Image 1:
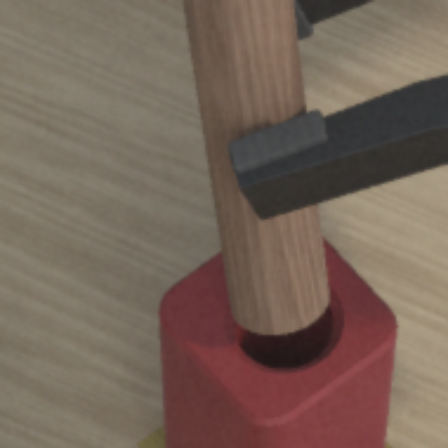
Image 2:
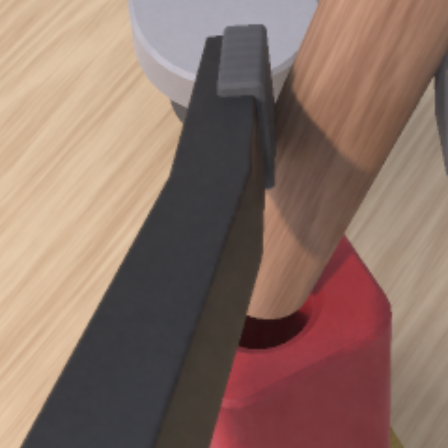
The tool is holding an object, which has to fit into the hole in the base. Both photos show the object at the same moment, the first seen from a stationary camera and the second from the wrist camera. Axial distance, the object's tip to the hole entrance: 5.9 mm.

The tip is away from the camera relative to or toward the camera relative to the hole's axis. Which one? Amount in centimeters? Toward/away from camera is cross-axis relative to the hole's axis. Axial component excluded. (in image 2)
Away, 0.06 cm

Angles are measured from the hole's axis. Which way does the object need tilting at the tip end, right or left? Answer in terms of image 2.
Right

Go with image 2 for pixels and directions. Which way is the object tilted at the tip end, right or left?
Left

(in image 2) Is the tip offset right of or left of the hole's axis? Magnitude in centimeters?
Right, 0.07 cm

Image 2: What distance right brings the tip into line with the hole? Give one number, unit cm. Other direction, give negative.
-0.07

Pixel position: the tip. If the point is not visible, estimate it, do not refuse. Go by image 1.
[279, 301]

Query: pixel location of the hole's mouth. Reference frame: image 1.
[284, 320]

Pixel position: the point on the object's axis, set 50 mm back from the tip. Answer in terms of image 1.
[245, 58]

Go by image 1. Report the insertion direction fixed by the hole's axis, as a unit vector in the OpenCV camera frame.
[0.15, 0.32, 0.94]

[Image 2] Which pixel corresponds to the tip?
[260, 273]

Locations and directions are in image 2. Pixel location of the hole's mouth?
[260, 297]

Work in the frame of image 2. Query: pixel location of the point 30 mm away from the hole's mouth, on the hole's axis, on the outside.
[240, 183]

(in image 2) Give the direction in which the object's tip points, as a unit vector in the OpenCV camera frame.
[-0.33, 0.61, 0.72]

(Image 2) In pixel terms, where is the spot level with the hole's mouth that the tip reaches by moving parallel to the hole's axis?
[263, 293]

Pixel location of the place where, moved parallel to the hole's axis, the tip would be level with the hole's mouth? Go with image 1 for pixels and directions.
[279, 318]
